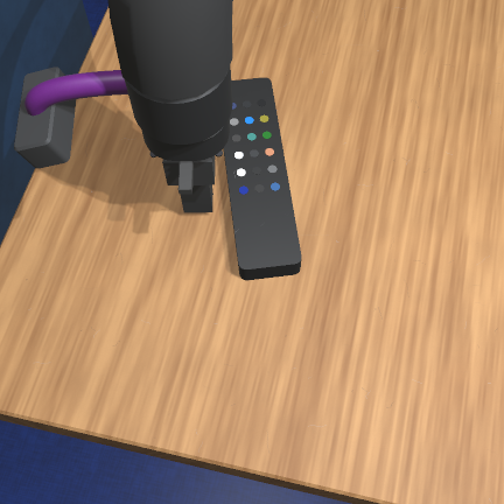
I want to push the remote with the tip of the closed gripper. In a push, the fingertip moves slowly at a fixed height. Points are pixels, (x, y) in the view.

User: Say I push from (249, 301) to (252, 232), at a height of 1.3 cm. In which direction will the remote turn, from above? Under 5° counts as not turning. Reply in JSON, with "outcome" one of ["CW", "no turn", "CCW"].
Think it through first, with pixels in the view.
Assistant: In the view, it goes mostly up.
The center of mass is at (256, 173).
The push's line passes through the center of mass.
Pushing up, through the center of mass, slides it with almost no turn.
Answer: {"outcome": "no turn"}
